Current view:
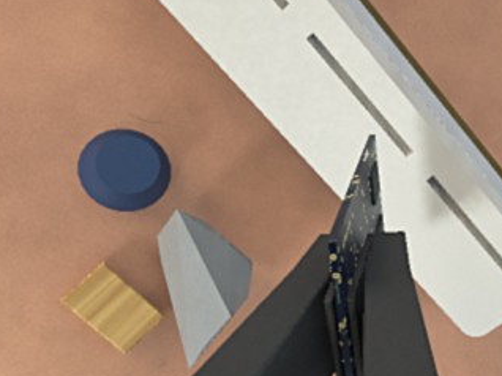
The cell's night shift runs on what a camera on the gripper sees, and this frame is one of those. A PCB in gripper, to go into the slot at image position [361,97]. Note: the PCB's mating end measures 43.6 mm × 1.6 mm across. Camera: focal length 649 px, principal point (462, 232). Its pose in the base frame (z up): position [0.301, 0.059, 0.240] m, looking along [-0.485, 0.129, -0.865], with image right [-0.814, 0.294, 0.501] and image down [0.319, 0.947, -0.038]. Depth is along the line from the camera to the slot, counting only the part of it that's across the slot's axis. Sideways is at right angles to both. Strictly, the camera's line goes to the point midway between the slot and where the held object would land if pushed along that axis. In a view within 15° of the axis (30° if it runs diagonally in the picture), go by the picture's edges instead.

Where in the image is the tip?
(380, 212)
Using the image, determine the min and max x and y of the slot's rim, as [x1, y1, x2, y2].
[305, 32, 413, 157]
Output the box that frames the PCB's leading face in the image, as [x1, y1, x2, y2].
[369, 134, 389, 283]
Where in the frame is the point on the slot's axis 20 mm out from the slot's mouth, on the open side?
(353, 111)
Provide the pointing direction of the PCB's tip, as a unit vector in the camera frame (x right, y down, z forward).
[-0.03, -0.39, 0.92]
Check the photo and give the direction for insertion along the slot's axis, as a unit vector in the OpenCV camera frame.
[-0.03, -0.39, 0.92]
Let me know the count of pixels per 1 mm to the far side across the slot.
3.3
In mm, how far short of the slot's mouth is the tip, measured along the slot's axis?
Can't tell exactly when looking along the axis: roughly 16 to 37 mm. A look from the side would settle it.
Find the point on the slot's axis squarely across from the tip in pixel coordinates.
(349, 119)
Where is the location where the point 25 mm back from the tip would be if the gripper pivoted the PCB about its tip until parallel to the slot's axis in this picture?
(371, 250)
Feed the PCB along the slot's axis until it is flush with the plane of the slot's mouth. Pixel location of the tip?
(387, 179)
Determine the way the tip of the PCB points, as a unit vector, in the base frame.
[-0.54, -0.26, -0.80]
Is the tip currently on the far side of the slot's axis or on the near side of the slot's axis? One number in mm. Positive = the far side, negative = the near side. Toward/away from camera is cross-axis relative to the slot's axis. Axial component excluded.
21.3
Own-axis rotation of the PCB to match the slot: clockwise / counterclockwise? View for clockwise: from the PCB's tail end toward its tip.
Counterclockwise
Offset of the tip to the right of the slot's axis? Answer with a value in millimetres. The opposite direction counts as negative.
15.7
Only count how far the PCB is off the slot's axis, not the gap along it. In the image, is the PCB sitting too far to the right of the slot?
Yes
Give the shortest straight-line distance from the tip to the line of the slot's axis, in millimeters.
26.5
